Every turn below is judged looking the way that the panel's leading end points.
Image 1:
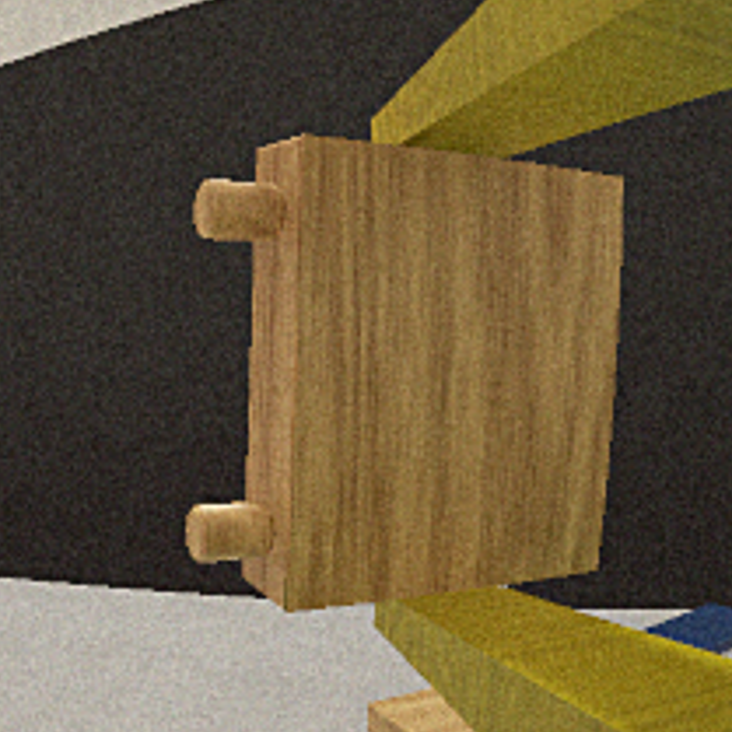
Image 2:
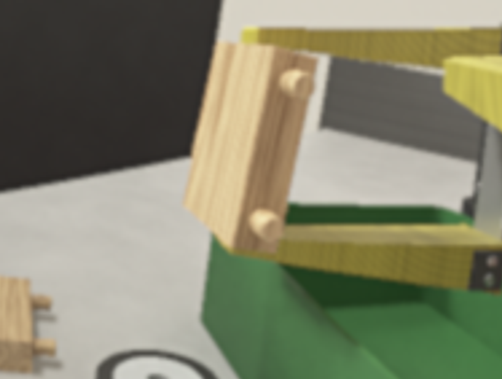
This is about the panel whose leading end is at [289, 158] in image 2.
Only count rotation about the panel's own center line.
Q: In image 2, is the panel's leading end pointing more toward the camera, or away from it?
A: toward
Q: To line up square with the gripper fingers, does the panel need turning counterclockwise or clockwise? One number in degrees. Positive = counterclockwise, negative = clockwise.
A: -6
